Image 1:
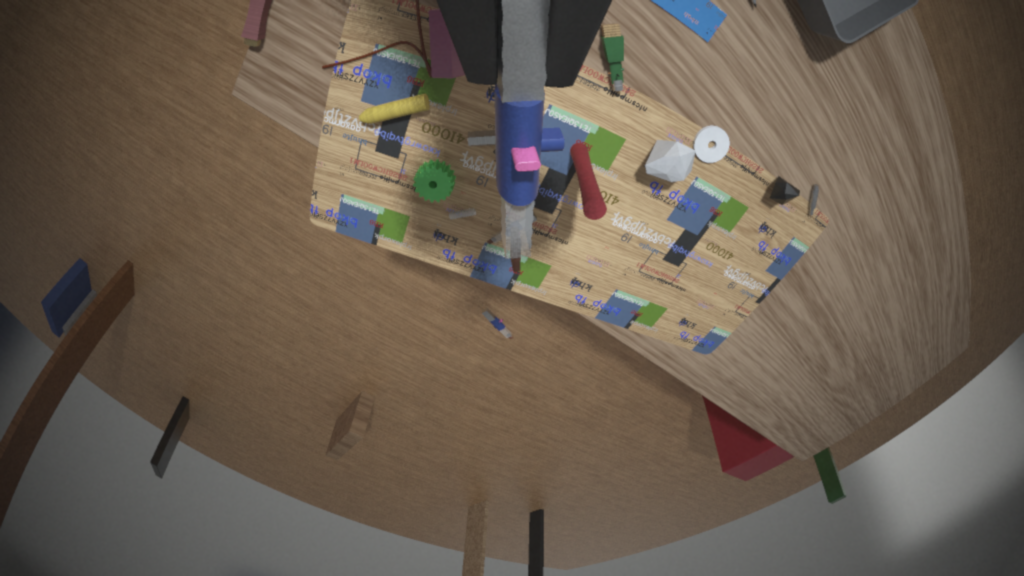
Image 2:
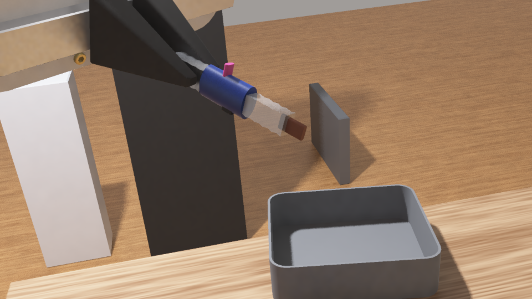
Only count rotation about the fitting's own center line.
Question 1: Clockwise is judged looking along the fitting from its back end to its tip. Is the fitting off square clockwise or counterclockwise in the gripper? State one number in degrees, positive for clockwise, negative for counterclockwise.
-11

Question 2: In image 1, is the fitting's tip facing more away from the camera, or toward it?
Away

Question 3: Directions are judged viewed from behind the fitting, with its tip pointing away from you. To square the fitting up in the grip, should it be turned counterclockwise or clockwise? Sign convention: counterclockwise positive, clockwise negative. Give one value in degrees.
-11

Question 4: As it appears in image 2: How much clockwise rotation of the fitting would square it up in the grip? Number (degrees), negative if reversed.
-11
